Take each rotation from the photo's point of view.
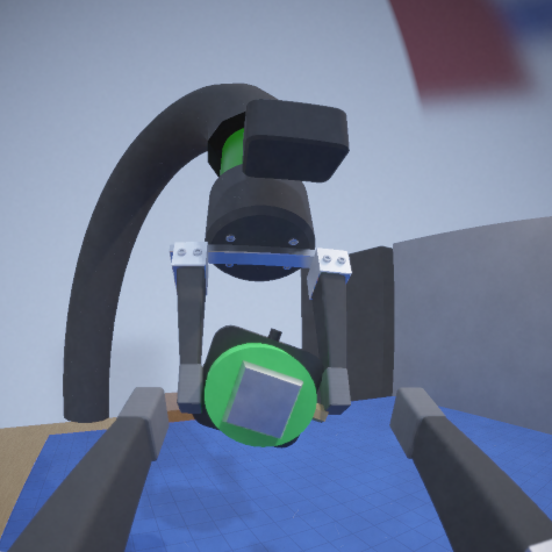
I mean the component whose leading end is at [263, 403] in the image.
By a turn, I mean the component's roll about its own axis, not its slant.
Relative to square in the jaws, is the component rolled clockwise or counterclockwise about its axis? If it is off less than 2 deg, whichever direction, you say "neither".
Clockwise

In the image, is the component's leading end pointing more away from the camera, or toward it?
Toward
